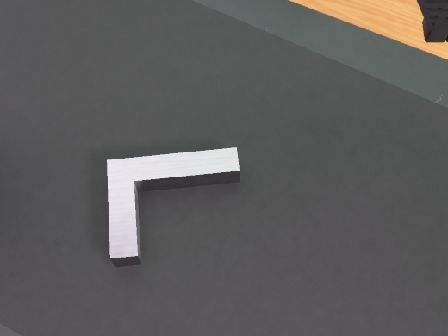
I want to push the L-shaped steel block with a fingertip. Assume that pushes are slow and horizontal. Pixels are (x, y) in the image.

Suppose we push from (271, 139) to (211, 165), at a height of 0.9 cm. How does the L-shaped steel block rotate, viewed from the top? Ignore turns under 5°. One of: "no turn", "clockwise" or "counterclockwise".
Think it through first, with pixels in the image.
In the image, it goes mostly left.
The center of mass is at (155, 190).
The push's line passes through the center of mass.
Pushing left, through the center of mass, slides it with almost no turn.
Answer: no turn
